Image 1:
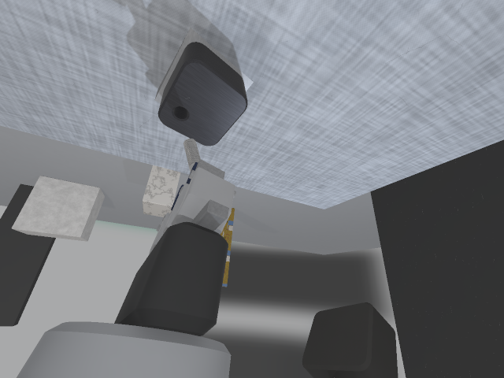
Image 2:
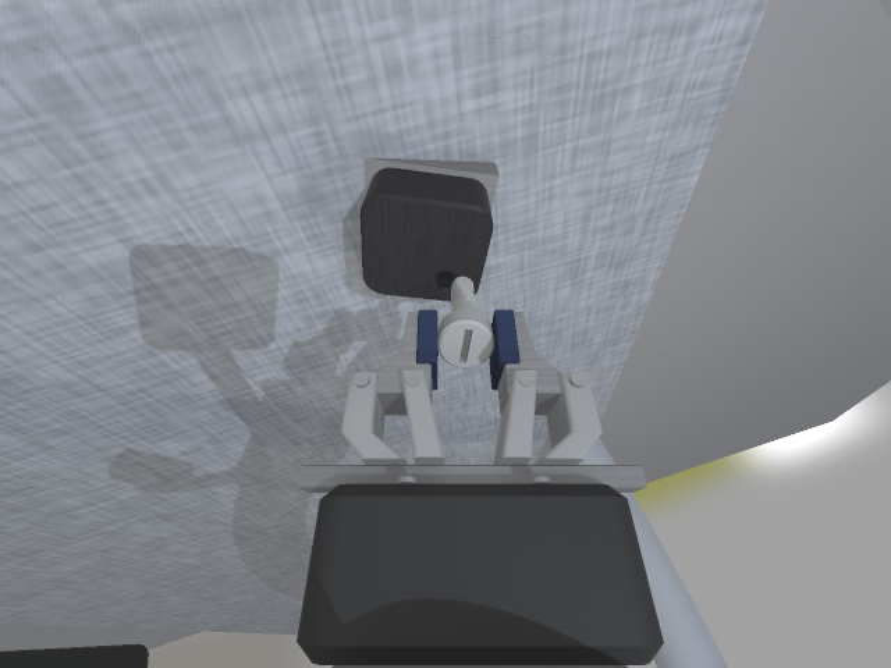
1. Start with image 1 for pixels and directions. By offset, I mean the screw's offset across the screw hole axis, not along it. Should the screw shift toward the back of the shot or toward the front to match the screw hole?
Toward the front

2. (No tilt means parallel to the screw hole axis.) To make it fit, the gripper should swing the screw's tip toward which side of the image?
Right

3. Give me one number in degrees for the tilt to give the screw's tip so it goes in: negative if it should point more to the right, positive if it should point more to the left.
-13°

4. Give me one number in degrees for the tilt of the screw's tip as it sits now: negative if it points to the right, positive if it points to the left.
+13°

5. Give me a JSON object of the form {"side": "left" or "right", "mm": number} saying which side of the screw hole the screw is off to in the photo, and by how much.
{"side": "right", "mm": 9}

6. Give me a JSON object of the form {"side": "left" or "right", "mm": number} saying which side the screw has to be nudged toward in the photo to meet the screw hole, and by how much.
{"side": "left", "mm": 9}
